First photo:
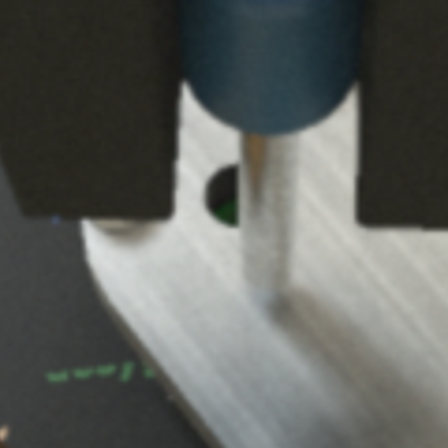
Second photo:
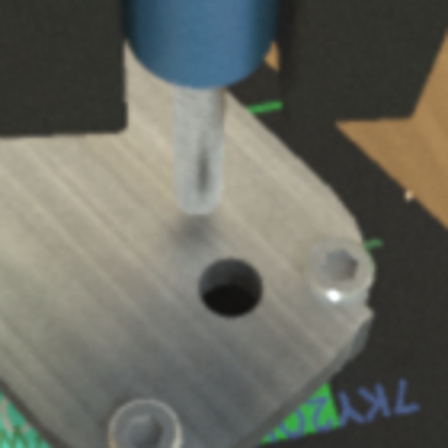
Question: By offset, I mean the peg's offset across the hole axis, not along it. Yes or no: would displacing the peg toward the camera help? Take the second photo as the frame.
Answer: Yes
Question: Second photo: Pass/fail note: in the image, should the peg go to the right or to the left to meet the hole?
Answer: To the right
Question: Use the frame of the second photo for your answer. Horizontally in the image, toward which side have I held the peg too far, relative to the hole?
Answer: The left.
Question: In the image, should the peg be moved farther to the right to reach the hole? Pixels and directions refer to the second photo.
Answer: Yes
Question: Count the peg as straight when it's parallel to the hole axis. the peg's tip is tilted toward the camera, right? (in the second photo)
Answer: no
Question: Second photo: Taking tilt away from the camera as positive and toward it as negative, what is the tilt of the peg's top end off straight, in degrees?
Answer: -3°
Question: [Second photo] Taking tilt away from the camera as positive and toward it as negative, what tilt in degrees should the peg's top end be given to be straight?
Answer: +3°
